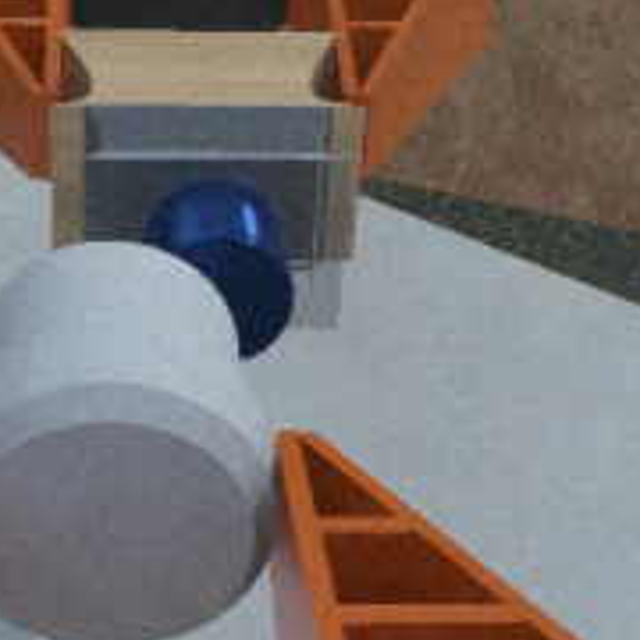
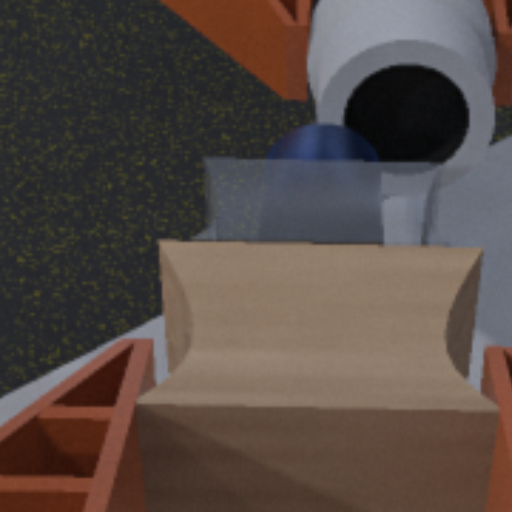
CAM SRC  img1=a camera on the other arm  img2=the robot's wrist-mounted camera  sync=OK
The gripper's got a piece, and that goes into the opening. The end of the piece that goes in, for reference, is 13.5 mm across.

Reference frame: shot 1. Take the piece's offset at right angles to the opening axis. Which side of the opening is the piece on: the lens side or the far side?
the far side

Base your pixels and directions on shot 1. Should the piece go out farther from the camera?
No

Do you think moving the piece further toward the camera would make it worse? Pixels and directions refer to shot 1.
No

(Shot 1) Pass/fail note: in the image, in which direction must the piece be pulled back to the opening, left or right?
Left

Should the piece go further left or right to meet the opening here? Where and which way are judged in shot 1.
left

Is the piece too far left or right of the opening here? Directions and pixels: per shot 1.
right

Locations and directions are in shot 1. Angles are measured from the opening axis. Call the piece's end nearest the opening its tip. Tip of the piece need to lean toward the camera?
No
